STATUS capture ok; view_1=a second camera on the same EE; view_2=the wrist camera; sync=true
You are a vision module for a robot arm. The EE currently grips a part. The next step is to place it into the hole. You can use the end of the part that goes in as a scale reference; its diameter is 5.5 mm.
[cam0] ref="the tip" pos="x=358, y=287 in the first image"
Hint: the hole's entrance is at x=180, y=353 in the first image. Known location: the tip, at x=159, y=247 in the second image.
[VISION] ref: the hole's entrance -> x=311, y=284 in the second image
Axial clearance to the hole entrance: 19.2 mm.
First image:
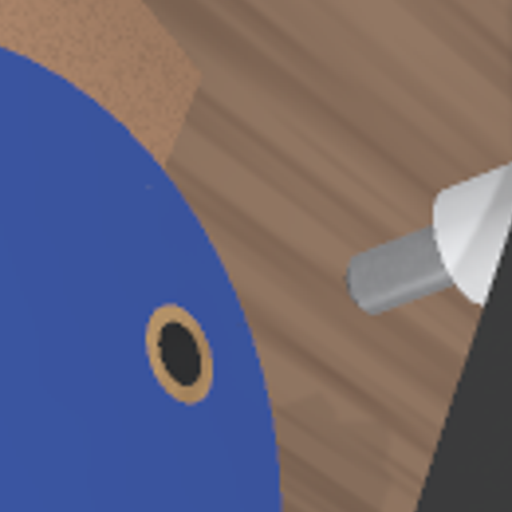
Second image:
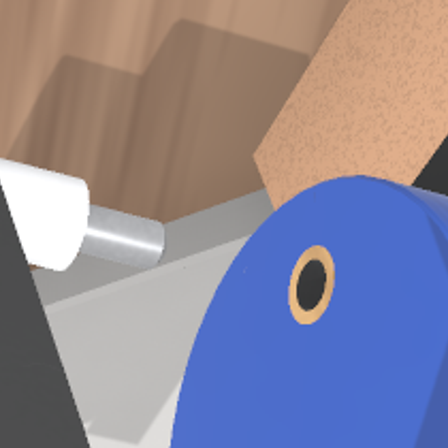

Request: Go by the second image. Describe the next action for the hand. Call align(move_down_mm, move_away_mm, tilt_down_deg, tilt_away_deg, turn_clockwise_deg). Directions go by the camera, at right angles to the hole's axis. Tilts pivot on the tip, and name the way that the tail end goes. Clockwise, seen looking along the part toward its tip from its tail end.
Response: align(0.0, 0.2, 0, 0, 0)
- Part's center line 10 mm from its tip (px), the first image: x=455, y=250
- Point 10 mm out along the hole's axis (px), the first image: x=271, y=318
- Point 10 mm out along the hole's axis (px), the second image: x=232, y=265
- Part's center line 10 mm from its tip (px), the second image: x=77, y=226
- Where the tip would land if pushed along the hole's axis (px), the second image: x=312, y=285
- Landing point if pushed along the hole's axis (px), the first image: x=180, y=355
